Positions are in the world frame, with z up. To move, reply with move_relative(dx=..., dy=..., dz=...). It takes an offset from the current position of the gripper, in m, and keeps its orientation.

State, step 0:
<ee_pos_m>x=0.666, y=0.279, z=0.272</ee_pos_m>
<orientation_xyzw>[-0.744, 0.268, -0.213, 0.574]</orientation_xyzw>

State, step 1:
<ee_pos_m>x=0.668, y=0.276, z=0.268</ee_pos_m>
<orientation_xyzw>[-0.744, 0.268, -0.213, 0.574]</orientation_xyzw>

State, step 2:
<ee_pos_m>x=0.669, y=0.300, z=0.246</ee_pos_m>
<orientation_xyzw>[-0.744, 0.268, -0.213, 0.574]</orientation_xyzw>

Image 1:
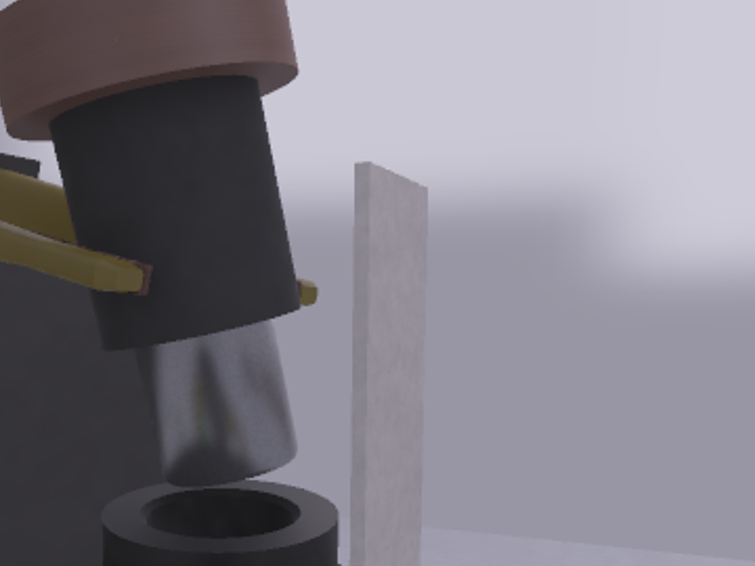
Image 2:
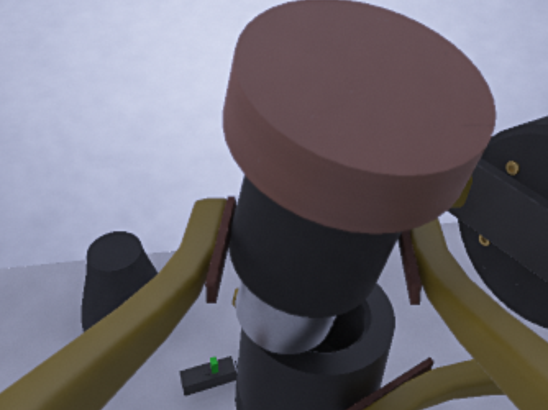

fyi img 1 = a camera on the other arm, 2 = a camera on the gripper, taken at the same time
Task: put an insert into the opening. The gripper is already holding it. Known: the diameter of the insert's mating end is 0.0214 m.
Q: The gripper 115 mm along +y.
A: move_relative(dx=0.000, dy=0.115, dz=0.000)

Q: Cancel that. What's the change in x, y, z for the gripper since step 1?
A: x=0.001, y=0.024, z=-0.022
